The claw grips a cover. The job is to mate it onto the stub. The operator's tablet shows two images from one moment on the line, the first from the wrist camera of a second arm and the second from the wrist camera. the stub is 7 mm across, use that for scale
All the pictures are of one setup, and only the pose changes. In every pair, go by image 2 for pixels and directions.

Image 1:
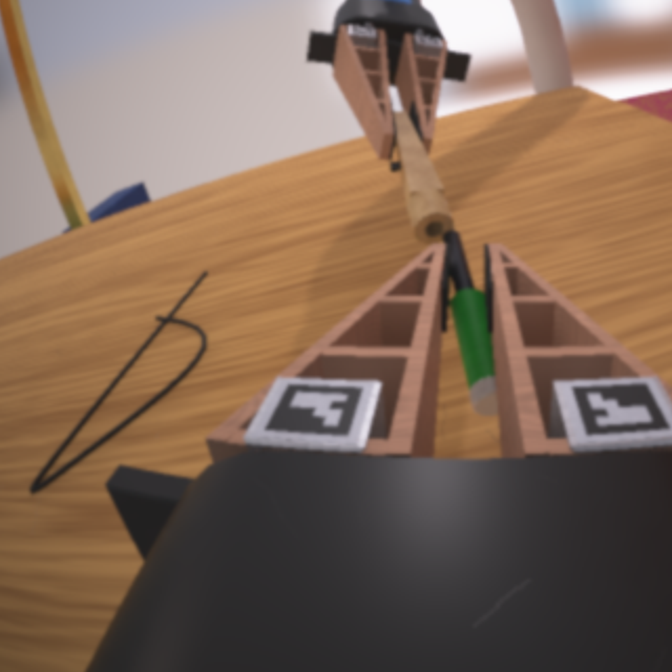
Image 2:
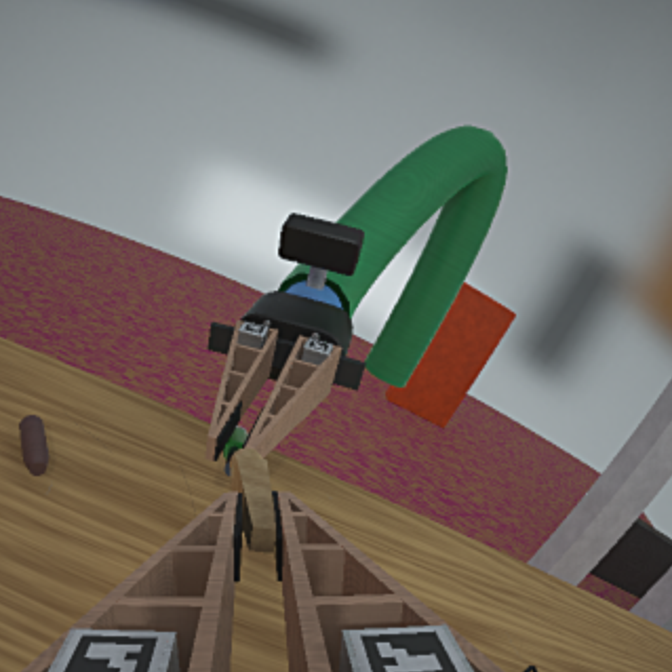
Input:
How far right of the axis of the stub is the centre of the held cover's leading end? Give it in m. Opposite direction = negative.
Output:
0.0064
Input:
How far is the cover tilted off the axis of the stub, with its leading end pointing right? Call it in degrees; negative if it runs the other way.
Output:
-4
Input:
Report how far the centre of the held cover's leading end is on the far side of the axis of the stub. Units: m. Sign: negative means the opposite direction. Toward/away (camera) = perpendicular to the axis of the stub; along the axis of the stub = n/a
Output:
-0.0034
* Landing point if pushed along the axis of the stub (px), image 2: (246, 463)

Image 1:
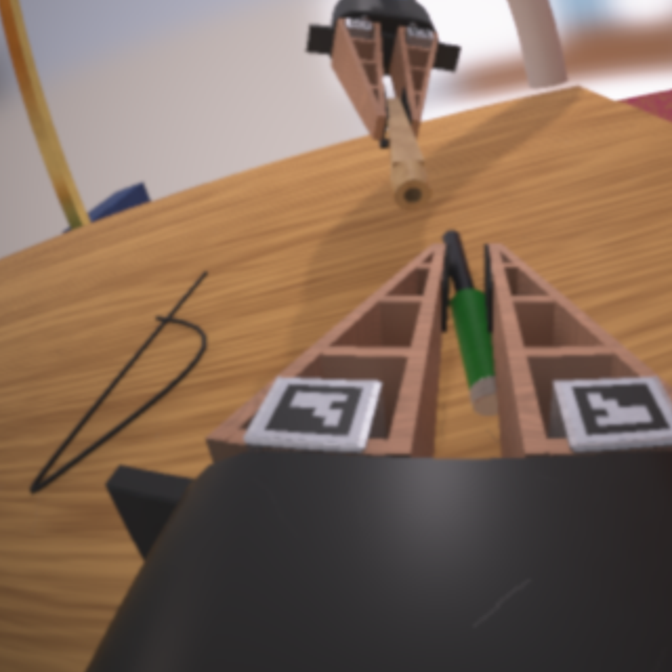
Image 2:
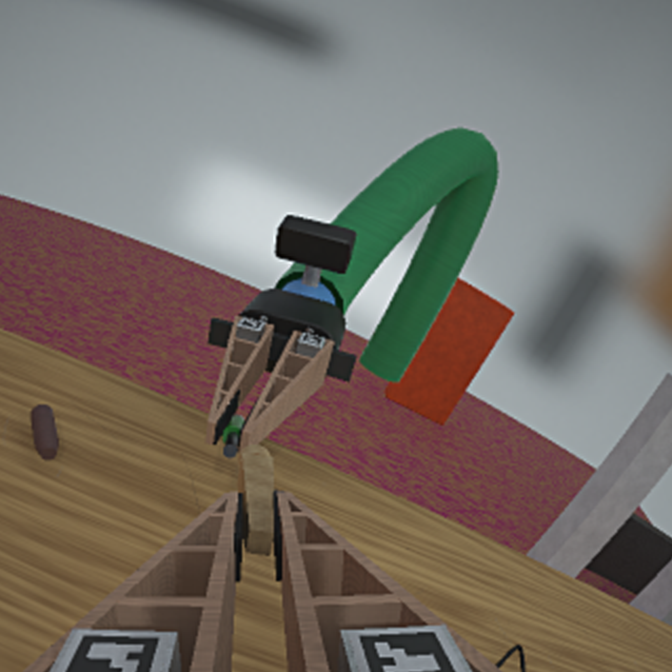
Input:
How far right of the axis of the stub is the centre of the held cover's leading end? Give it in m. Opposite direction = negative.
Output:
0.0123
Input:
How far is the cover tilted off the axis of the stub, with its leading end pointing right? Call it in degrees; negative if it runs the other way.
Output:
-1
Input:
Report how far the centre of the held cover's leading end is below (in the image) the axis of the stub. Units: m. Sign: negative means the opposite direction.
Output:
-0.0011
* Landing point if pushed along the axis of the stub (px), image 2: (254, 448)

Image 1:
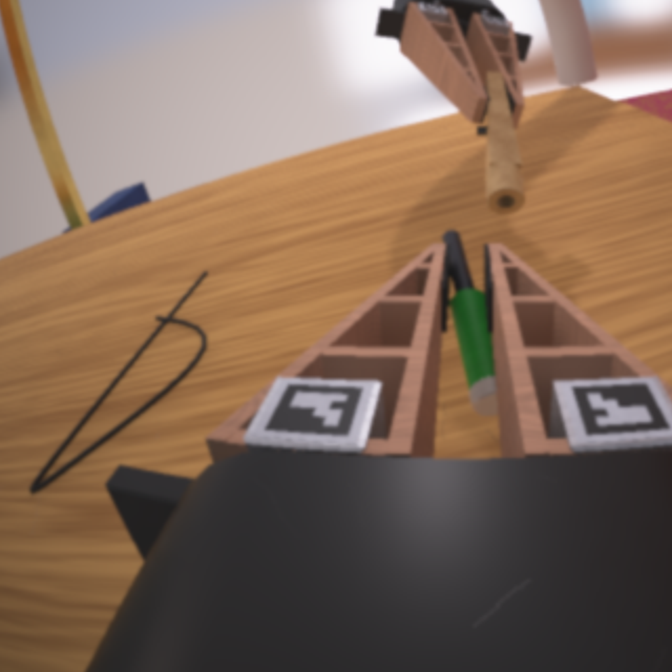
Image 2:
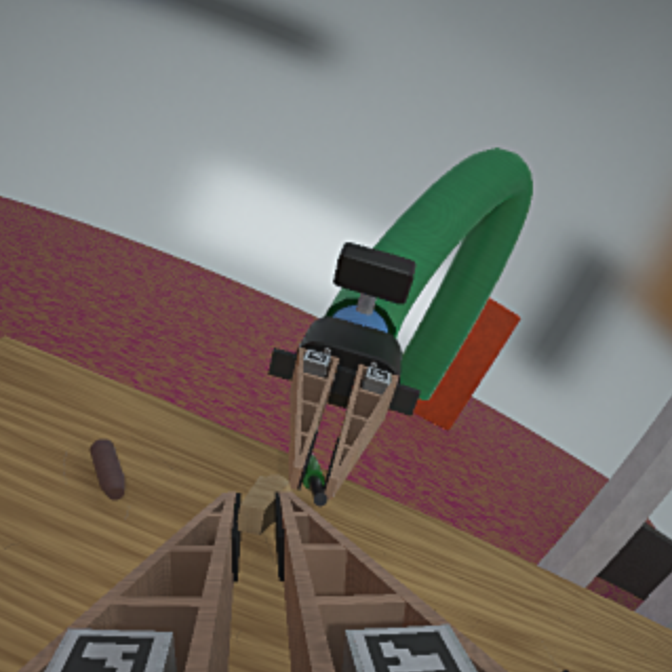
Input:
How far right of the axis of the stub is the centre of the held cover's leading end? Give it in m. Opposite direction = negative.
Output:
-0.0203
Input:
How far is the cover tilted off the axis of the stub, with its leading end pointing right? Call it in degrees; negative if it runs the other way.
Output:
3
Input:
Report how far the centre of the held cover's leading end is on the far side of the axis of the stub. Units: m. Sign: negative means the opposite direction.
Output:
-0.0142
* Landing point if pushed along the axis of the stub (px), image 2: (273, 482)

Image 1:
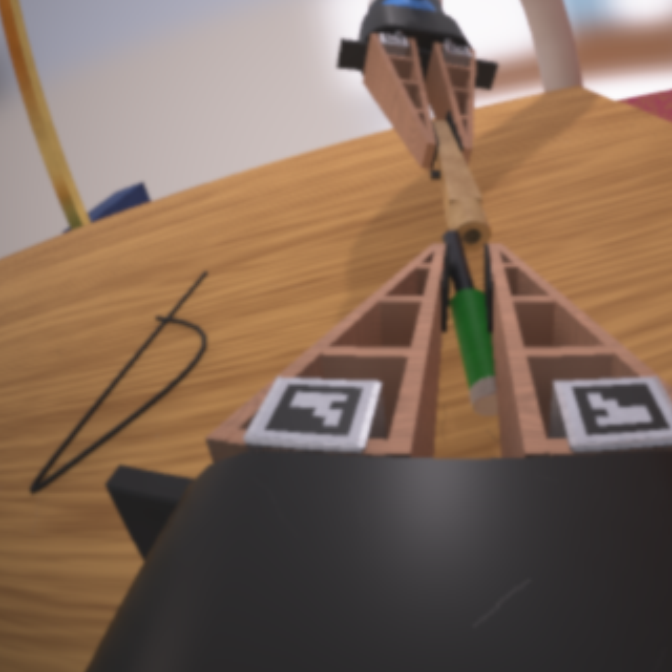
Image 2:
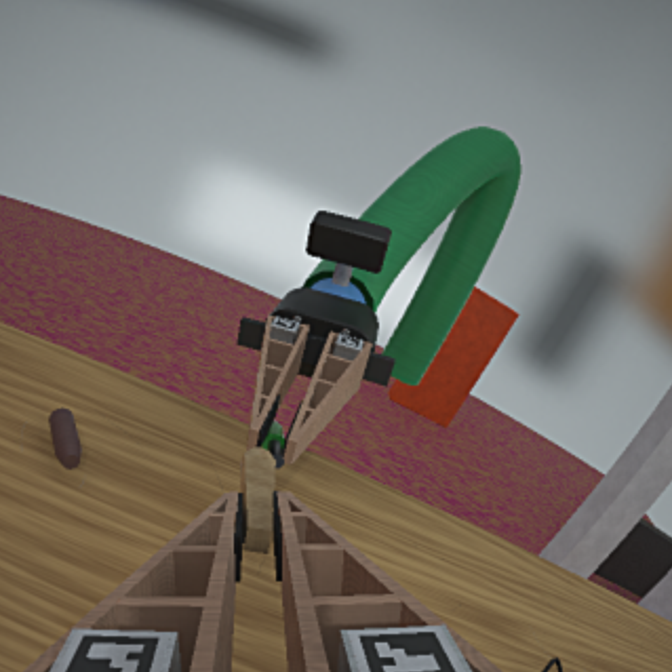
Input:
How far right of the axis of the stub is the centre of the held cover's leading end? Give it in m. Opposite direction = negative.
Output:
-0.0088
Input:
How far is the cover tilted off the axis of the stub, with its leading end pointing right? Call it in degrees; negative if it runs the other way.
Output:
0
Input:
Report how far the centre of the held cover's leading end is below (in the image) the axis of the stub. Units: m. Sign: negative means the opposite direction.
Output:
0.0005
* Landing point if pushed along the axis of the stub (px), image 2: (257, 462)

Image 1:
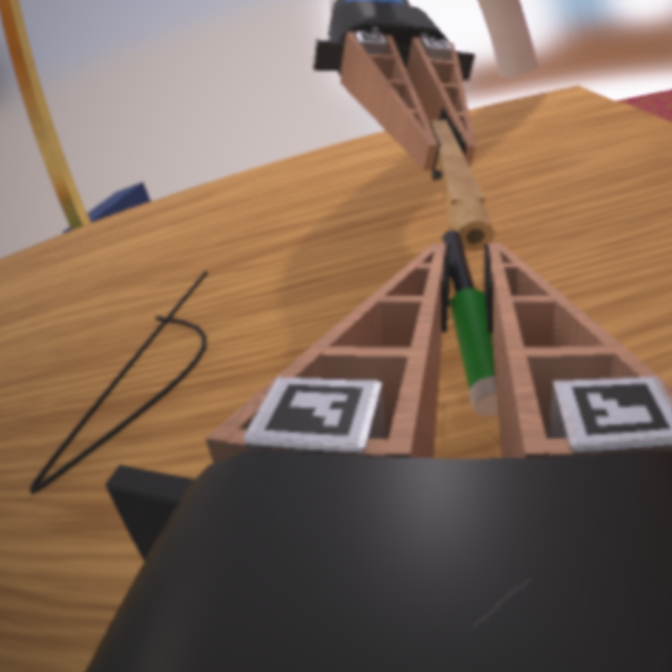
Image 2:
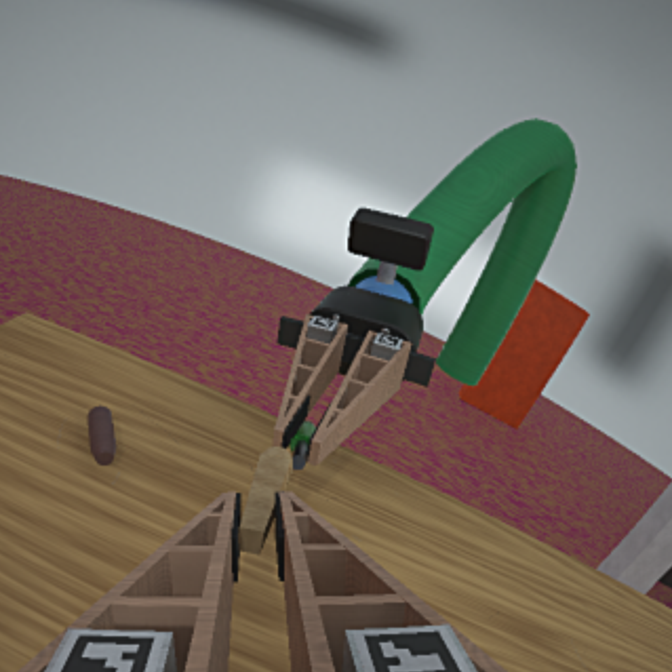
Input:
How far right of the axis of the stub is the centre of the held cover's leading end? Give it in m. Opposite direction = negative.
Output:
-0.0093
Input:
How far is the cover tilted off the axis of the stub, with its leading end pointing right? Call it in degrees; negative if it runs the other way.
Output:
-1
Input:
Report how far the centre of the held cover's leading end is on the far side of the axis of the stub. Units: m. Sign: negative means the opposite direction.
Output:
0.0028
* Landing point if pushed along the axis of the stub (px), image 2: (276, 462)
